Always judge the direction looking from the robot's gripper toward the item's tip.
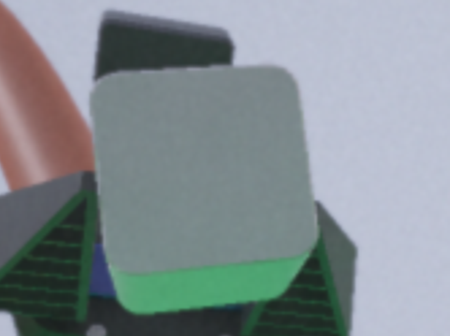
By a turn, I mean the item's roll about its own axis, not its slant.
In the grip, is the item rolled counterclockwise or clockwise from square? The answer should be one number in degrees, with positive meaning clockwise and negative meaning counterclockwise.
+12

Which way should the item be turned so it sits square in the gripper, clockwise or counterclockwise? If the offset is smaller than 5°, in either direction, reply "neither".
Counterclockwise
